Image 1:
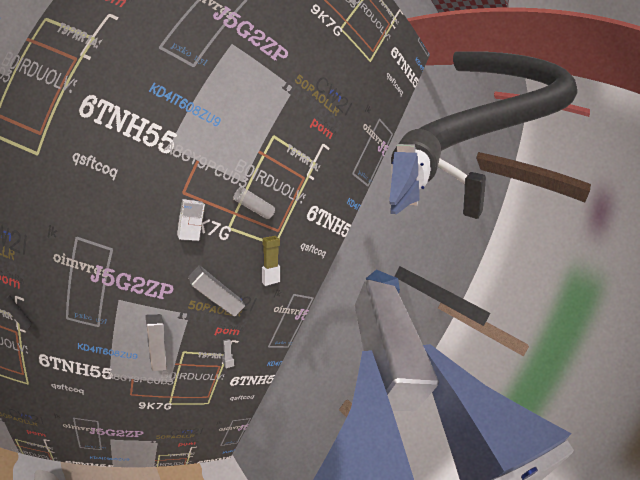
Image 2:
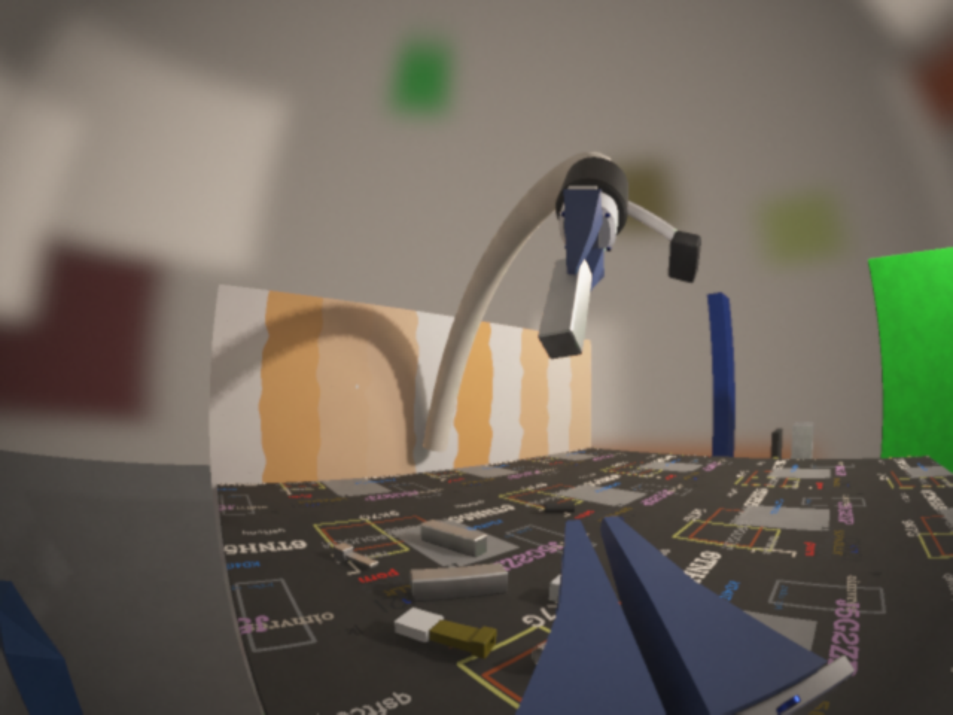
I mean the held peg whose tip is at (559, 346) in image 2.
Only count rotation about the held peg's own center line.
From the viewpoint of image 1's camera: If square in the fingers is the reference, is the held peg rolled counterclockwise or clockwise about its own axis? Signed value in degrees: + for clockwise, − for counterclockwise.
17.2
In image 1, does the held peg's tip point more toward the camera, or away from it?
away
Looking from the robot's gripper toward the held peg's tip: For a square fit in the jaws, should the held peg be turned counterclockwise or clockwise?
counterclockwise
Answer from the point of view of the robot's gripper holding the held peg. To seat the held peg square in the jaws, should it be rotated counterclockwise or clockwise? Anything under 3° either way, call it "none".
counterclockwise
